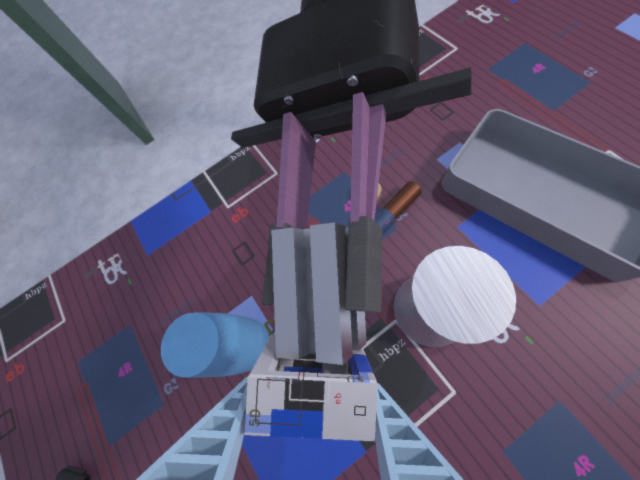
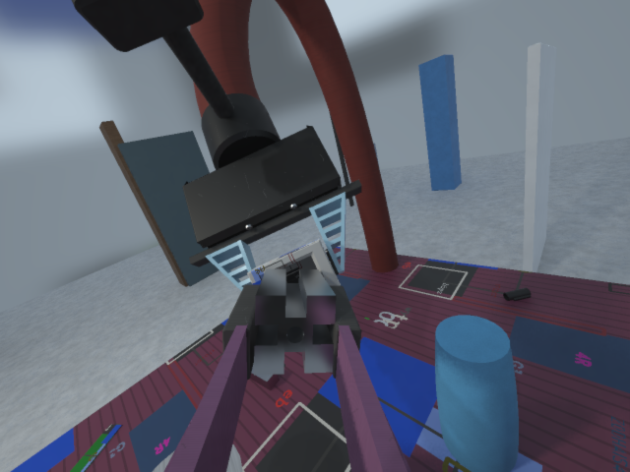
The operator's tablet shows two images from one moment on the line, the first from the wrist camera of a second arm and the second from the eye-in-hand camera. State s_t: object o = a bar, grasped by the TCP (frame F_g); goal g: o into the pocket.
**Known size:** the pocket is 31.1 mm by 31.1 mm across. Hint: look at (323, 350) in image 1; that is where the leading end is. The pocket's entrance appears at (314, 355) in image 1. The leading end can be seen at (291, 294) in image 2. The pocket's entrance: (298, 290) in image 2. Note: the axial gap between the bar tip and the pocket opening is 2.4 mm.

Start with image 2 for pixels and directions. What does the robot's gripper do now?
Tilt the bar's rear end 7 degrees left, pivoting on its leading end. Roll it 26 degrees counterclockwise, as seen from its rear end. Move the bar 3 mm right and 2 mm up in the image. Then push it straight in.

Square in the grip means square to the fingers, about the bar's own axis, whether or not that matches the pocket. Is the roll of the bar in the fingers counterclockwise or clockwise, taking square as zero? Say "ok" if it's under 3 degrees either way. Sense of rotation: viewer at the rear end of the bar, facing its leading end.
ok
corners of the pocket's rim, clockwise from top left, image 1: (283, 342), (346, 345), (354, 372), (273, 368)
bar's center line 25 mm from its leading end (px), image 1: (320, 293)
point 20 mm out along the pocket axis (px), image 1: (316, 310)
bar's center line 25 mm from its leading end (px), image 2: (293, 309)
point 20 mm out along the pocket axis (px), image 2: (295, 299)
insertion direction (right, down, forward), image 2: [0.01, -0.03, 1.00]
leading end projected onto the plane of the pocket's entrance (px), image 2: (292, 293)
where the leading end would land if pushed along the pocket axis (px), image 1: (323, 355)

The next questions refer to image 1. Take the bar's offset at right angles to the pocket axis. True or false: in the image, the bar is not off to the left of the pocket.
True

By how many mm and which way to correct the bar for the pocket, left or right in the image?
4 mm left
